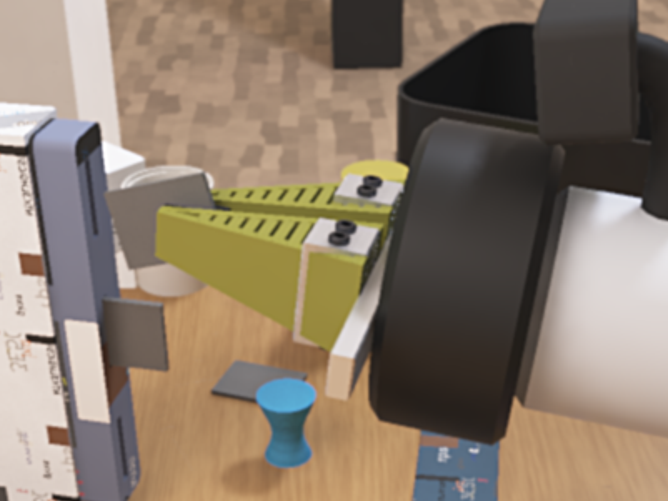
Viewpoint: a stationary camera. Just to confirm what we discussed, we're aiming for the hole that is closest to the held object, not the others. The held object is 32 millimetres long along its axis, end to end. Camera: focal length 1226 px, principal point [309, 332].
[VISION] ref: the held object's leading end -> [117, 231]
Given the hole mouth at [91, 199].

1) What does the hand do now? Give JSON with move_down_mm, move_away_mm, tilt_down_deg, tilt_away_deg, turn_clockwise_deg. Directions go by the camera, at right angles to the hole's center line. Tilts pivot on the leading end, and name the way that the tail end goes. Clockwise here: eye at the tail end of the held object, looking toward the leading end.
{"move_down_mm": -8.7, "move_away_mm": 4.7, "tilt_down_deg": 14, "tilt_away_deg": 7, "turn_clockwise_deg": -8}
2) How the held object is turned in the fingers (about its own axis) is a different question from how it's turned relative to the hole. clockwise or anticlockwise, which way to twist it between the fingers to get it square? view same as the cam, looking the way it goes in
anticlockwise
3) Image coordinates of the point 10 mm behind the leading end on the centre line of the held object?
[147, 225]
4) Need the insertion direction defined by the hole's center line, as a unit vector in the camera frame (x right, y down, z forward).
[-0.97, -0.11, 0.22]
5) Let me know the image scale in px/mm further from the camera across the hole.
1.4
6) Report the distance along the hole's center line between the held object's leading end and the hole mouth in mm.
10.8 mm
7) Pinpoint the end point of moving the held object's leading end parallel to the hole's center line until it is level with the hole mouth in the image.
[82, 227]
